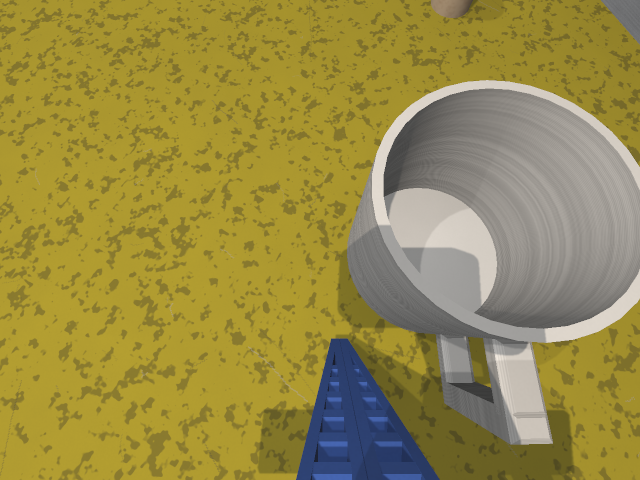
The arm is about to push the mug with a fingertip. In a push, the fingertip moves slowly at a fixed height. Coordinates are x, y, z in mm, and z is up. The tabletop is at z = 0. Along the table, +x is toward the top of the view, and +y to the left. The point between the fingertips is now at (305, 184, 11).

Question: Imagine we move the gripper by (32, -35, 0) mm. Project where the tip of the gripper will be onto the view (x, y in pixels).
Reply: (407, 282)

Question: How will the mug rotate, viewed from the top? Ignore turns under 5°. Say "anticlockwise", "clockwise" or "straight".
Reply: straight

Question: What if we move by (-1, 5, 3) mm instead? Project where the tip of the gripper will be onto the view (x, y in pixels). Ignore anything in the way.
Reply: (329, 354)
